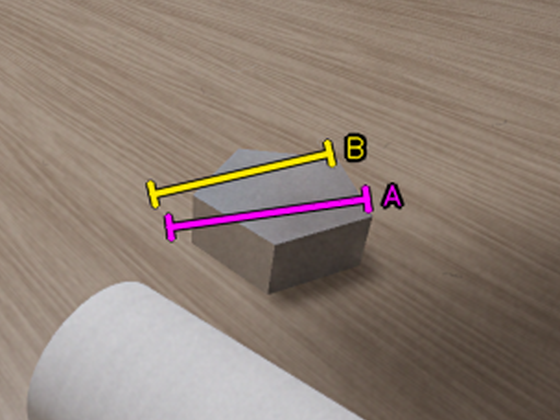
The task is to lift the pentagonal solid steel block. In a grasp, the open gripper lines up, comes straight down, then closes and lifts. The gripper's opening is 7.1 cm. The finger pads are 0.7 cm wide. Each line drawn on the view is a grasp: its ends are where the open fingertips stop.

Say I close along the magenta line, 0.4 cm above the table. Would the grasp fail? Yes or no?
No
